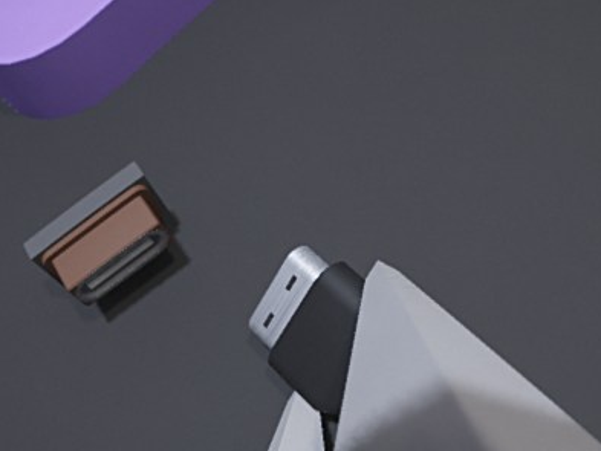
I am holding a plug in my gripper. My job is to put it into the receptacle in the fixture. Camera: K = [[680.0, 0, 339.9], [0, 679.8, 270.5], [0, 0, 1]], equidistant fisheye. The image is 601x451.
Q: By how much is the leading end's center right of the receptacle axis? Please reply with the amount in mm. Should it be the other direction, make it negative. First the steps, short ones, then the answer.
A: Leading end at (277, 287), receptacle at (121, 266)
Gap along the axis ≈ 27.2 mm
Pushed straight in, it lands at (211, 202)
Its miss has a component of 110.5 px right
Scale that way ≈ 4.39 px/mm
Offset = 110.5 / 4.39 = 25.2 mm
Final answer: 25.2
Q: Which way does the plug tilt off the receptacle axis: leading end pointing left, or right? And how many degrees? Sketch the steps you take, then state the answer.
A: Leading end at (277, 287)
20 mm back along its center line: (344, 350)
If it were straight, that would be at (333, 359)
The difference has a component of 13.6 px right
At about 4.99 px/mm, that's 13.6 / 4.99 = 2.7 mm
Its rear end leans asin(2.7 / 20) = 8° that way, so its leading end points left
Final answer: left, 8 deg
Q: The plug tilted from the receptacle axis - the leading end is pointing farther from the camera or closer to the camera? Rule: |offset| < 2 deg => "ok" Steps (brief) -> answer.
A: Leading end at (277, 287)
20 mm back along its center line: (344, 350)
If it were straight, that would be at (333, 359)
The difference has a component of 0.2 px closer to the camera
At about 1.56 px/mm, that's 0.2 / 1.56 = 0.1 mm
Its rear end leans asin(0.1 / 20) = 0° that way
Final answer: ok
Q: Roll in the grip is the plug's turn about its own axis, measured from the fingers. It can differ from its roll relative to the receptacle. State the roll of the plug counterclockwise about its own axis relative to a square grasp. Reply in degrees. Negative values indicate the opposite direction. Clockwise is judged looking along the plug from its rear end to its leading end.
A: 1
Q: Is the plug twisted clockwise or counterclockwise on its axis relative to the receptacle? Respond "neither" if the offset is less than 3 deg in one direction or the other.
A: counterclockwise
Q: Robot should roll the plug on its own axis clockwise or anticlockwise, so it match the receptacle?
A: clockwise
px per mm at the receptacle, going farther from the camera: 2.5
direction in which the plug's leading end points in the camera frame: [-0.70, -0.62, 0.36]
